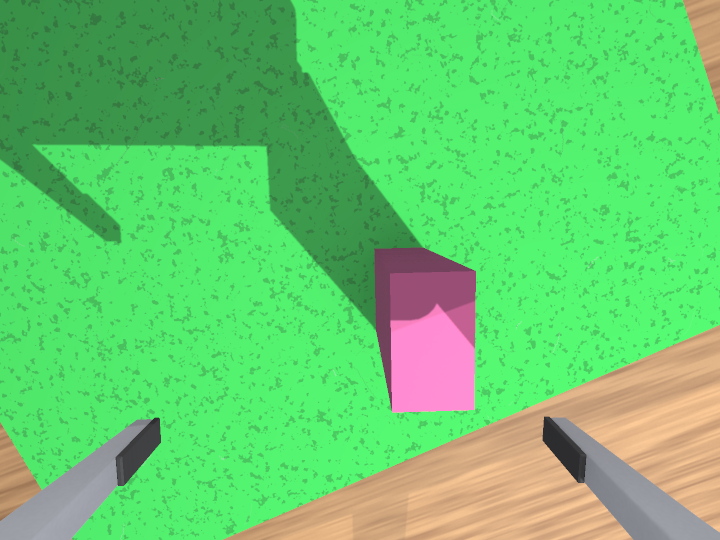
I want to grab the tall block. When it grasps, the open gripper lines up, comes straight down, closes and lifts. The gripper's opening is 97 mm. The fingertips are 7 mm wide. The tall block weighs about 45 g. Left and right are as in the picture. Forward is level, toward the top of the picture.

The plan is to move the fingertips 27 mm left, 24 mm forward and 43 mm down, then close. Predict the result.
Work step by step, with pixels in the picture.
Open fingertips: (134, 301) and (413, 302)
Their height above the table: 26 mm
Way in: a finger hits the tall block at (447, 330).
Answer: A finger hits the tall block on the way in.

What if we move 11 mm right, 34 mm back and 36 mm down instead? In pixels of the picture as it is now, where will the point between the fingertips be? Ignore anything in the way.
(384, 465)

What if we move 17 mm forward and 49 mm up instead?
(352, 500)

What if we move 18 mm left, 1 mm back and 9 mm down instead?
(286, 416)
